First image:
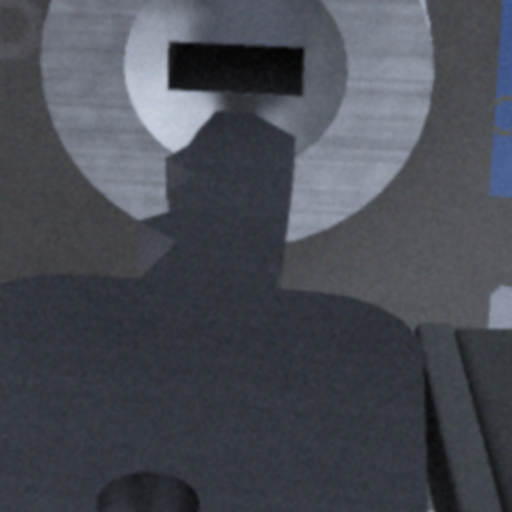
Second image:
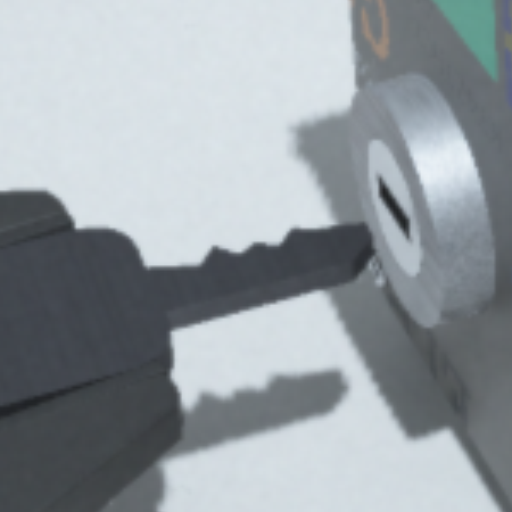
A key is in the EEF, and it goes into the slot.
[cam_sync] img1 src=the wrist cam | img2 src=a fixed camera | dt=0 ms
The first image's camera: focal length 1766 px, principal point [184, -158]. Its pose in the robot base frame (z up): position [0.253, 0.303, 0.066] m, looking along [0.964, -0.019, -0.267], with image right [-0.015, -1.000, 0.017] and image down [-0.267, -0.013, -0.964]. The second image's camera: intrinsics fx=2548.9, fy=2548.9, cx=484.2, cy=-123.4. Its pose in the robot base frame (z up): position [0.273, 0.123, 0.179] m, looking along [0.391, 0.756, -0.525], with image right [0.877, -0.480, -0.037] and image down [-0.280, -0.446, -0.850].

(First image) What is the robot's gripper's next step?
Tilt the key's back end 2° to the right, pivoting on its tip. Move the key 3 mm nearer to the camera. Then slide it straight in.
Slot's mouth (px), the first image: [235, 68]
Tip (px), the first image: [234, 131]
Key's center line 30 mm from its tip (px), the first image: [173, 418]
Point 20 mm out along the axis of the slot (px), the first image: [217, 225]
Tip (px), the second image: [370, 239]
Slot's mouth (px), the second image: [394, 207]
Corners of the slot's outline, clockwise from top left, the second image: [377, 170], [409, 219], [411, 245], [379, 196]
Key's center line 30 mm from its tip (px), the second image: [64, 322]
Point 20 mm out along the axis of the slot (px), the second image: [195, 267]
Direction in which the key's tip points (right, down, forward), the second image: [0.93, -0.21, 0.29]
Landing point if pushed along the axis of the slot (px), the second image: [396, 231]
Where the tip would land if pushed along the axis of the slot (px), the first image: [236, 112]

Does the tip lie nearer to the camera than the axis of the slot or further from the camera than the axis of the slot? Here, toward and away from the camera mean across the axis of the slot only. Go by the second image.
Further

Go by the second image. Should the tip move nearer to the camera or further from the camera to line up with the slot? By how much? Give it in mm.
Nearer, 2 mm
